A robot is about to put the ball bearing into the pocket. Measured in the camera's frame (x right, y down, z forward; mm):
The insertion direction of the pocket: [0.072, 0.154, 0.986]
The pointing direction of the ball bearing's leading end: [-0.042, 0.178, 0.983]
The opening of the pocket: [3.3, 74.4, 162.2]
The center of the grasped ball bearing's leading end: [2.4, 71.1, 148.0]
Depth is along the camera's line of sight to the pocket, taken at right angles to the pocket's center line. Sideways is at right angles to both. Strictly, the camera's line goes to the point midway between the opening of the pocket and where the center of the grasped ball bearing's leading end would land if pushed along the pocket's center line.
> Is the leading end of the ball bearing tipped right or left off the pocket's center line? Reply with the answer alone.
left

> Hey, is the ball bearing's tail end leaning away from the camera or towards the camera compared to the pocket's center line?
towards

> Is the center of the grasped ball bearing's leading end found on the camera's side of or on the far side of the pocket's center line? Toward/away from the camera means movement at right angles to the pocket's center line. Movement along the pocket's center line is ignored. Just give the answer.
camera's side
